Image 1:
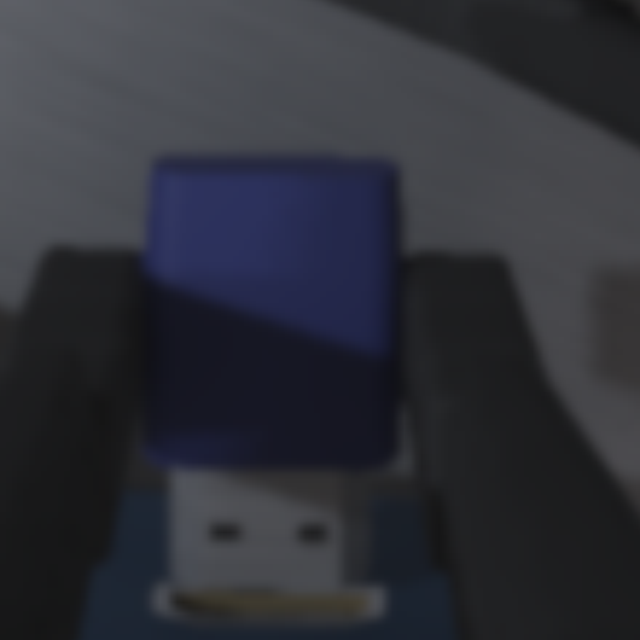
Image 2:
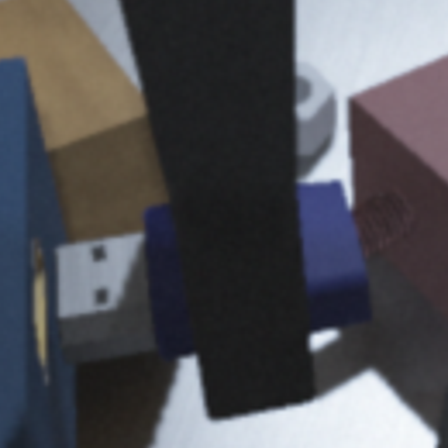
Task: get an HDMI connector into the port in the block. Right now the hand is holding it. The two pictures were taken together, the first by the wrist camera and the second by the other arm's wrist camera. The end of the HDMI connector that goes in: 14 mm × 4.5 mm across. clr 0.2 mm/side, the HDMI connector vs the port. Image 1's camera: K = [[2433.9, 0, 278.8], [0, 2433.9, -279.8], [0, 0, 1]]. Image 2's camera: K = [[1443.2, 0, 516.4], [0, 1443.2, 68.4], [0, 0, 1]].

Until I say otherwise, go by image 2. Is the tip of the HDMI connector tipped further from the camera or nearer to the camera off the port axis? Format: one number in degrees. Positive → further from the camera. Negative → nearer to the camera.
0
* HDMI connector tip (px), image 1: (269, 579)
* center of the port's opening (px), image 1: (269, 606)
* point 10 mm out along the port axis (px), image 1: (271, 467)
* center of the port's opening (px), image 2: (39, 301)
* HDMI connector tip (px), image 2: (59, 298)
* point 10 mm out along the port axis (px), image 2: (142, 284)
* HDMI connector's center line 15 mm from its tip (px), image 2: (211, 272)
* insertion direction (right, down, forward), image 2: [-0.97, 0.14, -0.22]
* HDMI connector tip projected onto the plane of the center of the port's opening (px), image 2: (39, 301)
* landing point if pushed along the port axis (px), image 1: (269, 606)
